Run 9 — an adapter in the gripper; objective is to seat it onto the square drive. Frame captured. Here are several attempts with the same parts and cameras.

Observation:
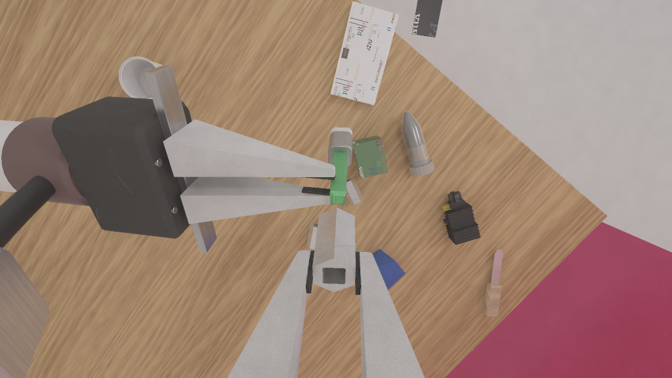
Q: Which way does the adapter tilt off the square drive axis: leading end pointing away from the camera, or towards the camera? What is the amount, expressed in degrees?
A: 0°
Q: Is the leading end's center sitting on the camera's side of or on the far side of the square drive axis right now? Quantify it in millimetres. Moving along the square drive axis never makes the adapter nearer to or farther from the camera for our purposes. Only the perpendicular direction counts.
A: 0.0 mm

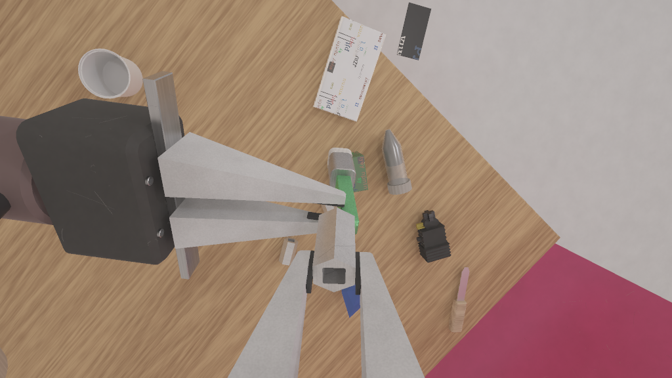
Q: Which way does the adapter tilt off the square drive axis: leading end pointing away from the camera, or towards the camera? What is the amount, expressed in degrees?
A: towards, 1°
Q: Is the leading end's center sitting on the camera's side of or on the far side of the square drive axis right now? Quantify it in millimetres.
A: camera's side, 8.4 mm

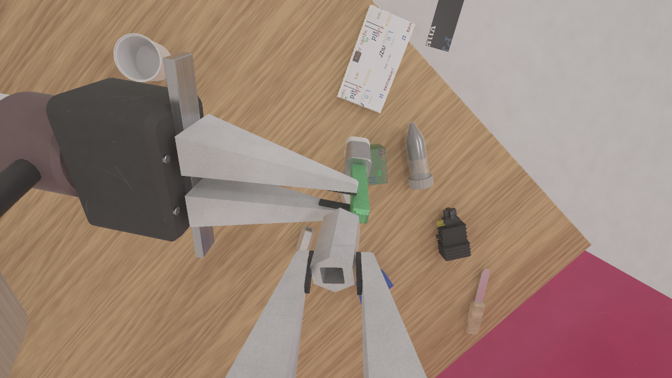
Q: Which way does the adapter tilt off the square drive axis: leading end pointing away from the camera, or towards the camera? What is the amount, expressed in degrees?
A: away, 1°
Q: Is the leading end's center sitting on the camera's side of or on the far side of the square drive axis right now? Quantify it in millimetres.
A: camera's side, 1.2 mm

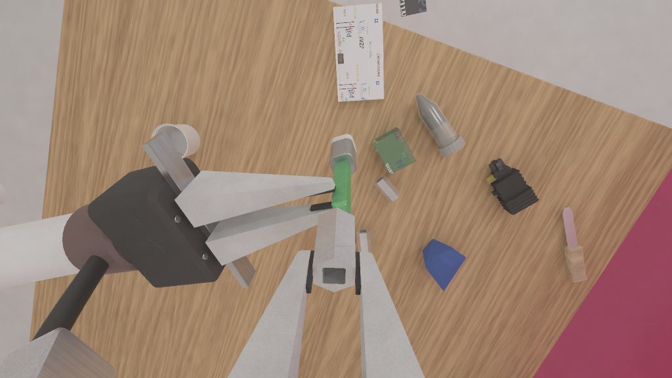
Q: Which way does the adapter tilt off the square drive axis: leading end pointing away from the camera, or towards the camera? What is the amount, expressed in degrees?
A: 0°
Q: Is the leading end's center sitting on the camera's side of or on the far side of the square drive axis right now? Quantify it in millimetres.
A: camera's side, 5.0 mm

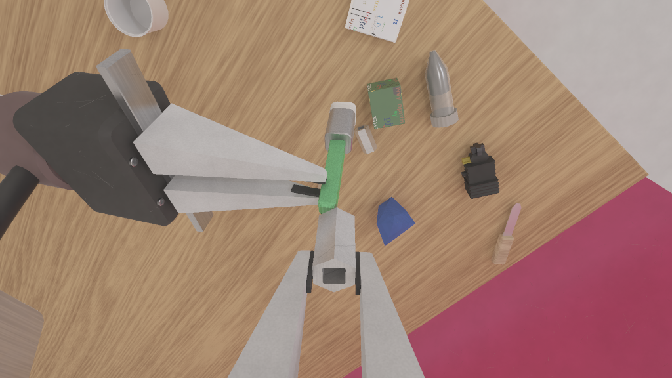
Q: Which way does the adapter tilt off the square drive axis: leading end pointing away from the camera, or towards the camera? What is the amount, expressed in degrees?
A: away, 16°
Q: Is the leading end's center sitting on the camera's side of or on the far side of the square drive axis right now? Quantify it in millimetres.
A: far side, 2.8 mm

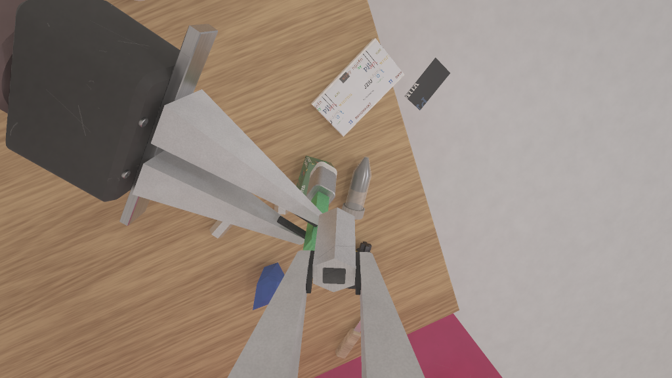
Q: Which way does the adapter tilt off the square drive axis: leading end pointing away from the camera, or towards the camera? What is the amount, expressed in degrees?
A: 0°
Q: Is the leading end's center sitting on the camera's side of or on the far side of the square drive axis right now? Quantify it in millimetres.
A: camera's side, 21.8 mm
